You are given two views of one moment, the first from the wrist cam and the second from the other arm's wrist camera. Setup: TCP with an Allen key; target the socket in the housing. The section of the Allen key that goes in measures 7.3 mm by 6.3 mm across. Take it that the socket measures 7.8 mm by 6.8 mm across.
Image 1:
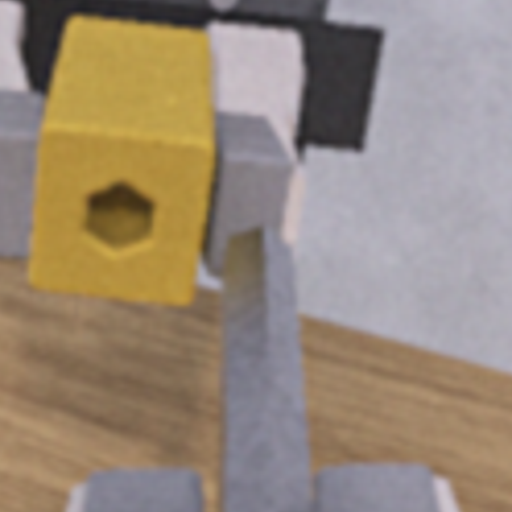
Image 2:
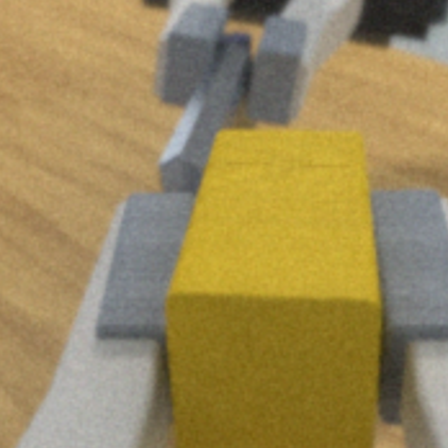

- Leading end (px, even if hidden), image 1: (256, 256)
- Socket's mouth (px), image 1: (119, 220)
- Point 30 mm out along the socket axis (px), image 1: (102, 379)
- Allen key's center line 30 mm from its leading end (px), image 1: (261, 428)
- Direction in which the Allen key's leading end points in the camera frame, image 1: [0.06, -0.53, 0.84]
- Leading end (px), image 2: (182, 180)
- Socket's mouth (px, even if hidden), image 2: (288, 200)
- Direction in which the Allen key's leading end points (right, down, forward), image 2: [-0.15, 0.43, -0.89]
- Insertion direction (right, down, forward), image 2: [-0.13, 0.42, -0.90]
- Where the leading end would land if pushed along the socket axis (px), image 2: (176, 196)
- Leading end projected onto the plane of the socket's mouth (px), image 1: (254, 234)
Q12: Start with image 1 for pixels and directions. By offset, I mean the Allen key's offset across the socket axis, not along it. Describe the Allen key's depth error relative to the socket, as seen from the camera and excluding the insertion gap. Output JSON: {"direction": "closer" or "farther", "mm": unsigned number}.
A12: {"direction": "farther", "mm": 1.6}
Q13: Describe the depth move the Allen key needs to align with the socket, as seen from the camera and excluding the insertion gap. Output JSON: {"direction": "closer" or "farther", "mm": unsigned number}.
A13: {"direction": "closer", "mm": 1.6}
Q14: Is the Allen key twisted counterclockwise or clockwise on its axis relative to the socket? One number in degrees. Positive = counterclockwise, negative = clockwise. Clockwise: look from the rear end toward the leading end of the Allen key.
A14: -2.3
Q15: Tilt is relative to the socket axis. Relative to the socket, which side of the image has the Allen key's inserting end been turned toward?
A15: Right
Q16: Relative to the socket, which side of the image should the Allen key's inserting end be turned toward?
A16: Left
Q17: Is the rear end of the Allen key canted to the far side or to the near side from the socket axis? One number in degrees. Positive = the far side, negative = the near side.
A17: -0.3
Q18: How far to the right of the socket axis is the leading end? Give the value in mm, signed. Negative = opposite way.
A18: 13.6
